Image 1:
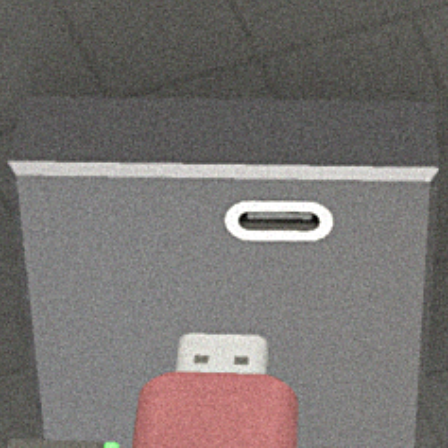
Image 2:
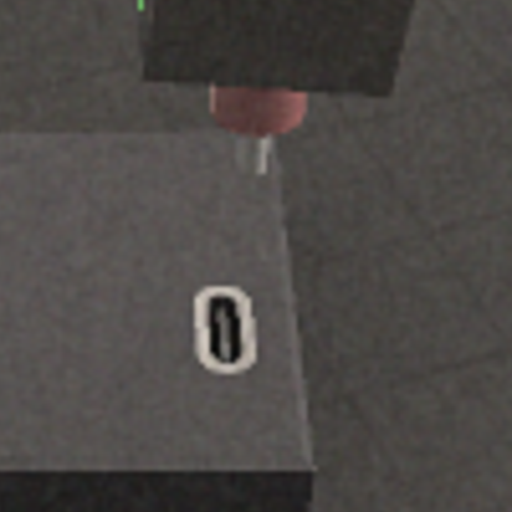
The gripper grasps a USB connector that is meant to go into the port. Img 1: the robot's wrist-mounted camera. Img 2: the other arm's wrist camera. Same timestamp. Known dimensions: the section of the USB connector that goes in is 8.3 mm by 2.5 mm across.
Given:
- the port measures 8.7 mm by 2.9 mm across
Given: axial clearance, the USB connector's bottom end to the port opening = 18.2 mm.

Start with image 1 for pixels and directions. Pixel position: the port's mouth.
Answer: x=279, y=221
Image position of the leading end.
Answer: x=223, y=342
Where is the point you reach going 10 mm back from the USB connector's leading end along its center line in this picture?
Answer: x=216, y=428
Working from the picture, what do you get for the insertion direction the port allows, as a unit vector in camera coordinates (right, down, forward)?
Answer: [0.01, -0.51, 0.86]
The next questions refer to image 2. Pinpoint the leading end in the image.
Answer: x=249, y=145
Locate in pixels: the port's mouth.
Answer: x=224, y=329
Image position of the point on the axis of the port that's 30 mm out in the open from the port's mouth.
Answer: x=242, y=77
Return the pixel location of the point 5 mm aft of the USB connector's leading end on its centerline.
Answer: x=252, y=102
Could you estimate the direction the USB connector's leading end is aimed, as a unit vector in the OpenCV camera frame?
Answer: [0.05, 0.73, 0.68]
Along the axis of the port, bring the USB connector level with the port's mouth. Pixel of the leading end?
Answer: x=238, y=293
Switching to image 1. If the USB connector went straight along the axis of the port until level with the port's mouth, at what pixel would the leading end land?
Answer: x=234, y=208
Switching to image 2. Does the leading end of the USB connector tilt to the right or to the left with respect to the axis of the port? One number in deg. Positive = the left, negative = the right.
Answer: 0
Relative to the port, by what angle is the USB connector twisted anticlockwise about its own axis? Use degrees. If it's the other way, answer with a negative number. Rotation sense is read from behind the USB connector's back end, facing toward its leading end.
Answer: -1
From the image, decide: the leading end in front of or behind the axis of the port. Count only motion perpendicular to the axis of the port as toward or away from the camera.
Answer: Behind
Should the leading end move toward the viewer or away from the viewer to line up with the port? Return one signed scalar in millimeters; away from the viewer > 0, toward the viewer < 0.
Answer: -4.7
